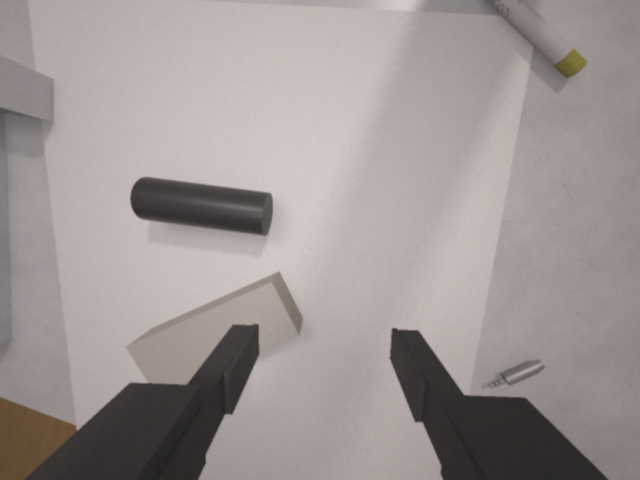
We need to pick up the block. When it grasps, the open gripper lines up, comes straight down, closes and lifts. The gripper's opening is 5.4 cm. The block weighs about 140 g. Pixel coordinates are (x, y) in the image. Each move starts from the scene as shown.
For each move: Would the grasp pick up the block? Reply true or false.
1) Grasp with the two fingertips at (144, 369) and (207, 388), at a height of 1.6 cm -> false
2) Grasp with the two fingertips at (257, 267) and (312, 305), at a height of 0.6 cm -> false
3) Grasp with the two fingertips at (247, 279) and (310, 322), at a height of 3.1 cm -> false
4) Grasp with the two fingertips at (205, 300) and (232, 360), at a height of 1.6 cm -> true
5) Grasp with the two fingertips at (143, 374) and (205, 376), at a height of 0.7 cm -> false
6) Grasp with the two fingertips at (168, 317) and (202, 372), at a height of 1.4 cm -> true
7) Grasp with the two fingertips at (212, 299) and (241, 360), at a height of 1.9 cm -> true
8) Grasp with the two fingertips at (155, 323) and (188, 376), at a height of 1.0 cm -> true
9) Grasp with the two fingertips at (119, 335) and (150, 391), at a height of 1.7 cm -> false
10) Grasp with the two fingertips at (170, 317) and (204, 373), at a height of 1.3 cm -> true
